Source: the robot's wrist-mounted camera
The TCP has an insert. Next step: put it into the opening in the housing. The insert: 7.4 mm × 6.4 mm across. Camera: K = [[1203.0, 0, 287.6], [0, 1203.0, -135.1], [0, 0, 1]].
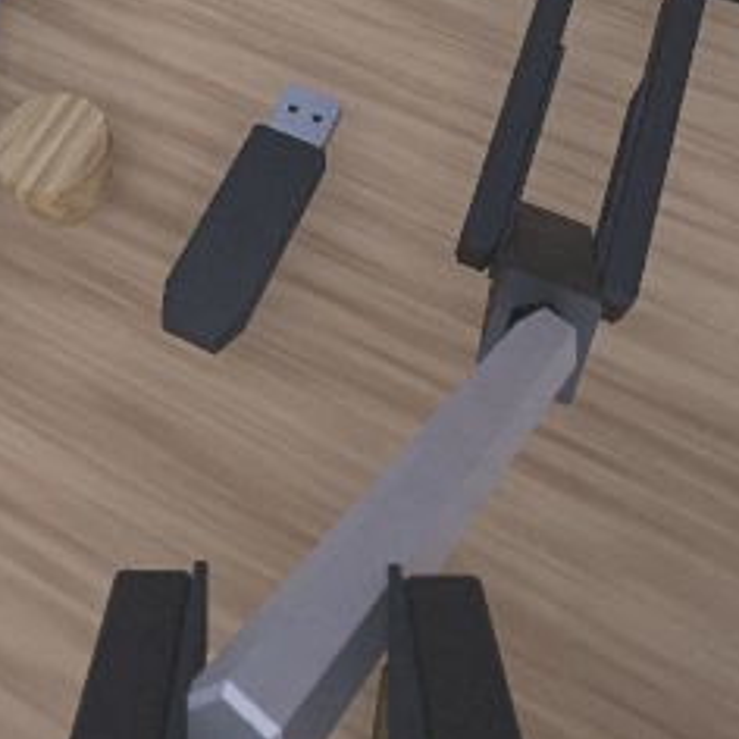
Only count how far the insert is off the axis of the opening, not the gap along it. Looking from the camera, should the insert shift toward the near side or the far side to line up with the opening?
Far side
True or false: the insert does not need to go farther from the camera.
False
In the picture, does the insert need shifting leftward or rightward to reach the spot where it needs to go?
It needs shifting leftward.
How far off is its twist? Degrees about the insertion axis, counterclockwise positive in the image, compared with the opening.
+20
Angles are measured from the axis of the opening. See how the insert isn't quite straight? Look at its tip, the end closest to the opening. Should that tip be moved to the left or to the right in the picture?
Left
